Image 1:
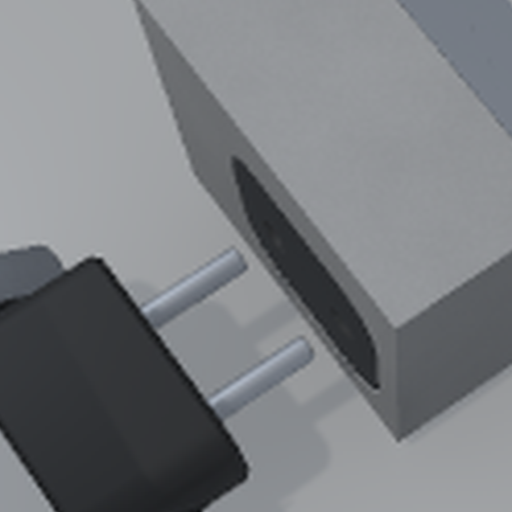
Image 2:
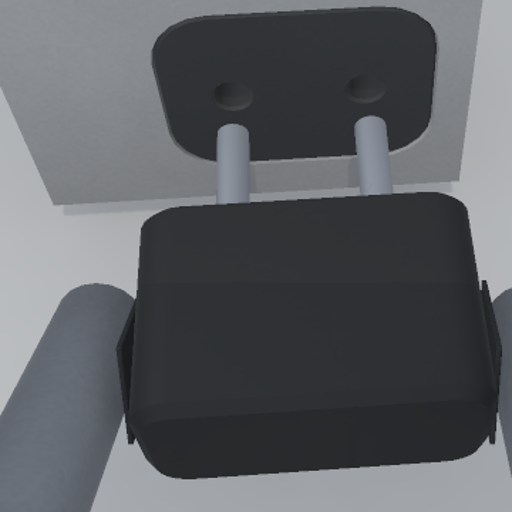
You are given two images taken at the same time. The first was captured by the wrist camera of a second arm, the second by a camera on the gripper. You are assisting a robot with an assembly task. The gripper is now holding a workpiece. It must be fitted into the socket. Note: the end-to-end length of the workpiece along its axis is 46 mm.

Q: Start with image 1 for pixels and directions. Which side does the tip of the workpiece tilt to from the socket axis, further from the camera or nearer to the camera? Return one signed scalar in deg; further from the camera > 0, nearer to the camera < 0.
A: 0
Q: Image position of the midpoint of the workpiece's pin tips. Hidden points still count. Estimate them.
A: [274, 301]
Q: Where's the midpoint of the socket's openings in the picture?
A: [306, 279]
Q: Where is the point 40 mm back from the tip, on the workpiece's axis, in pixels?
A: [62, 441]
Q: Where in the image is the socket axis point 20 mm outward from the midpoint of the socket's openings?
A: [203, 347]
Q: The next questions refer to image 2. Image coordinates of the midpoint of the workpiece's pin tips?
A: [301, 127]
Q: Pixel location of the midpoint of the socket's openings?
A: [299, 92]
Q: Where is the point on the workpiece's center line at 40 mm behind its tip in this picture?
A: [314, 392]
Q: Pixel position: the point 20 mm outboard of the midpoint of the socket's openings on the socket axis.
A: [304, 207]
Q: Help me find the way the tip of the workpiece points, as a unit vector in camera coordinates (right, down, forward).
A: [-0.07, -0.82, 0.56]
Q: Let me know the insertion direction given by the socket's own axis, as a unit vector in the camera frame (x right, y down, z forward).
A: [-0.07, -0.82, 0.57]
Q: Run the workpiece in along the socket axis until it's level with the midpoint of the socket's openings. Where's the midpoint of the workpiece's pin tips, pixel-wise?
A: [300, 93]
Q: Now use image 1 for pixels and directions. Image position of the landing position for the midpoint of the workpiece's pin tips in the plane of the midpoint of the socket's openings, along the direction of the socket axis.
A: [307, 280]
